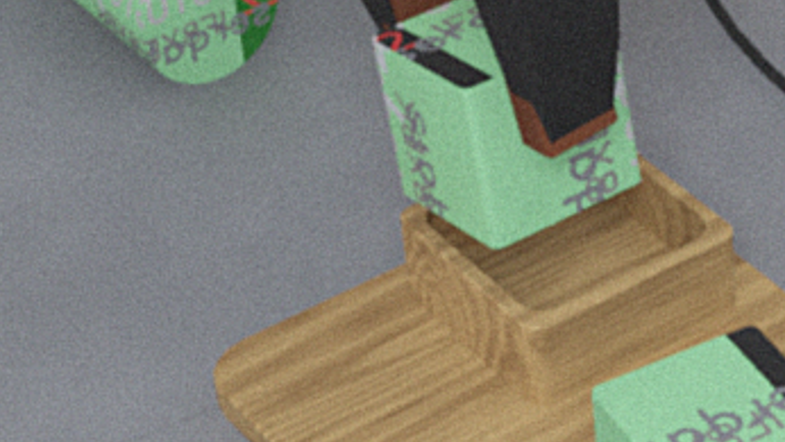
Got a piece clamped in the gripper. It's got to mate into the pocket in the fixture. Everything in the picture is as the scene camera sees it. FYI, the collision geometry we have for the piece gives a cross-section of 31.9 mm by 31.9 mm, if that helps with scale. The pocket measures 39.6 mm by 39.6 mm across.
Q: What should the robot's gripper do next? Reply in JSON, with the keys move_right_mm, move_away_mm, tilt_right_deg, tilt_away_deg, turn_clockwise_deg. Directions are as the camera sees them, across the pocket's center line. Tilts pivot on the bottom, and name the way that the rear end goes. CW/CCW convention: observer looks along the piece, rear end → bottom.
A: {"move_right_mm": 7.2, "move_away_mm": 2.6, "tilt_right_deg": 5, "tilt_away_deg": -8, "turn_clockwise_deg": 0}

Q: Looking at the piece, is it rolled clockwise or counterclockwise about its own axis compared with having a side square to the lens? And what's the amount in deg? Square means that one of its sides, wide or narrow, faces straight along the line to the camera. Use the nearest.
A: 28 degrees counterclockwise

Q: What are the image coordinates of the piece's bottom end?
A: (522, 186)

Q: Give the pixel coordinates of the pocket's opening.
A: (565, 221)

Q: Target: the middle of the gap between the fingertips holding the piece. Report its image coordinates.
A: (505, 96)

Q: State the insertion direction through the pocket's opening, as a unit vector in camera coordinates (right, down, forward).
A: [0.03, 0.83, 0.56]

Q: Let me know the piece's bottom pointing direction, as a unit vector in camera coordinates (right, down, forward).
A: [0.13, 0.89, 0.44]

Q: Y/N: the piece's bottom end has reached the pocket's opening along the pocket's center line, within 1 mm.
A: No

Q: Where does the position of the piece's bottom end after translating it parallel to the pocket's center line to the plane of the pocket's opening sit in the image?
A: (526, 233)

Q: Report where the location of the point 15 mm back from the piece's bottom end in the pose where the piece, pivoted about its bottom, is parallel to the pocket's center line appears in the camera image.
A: (515, 118)
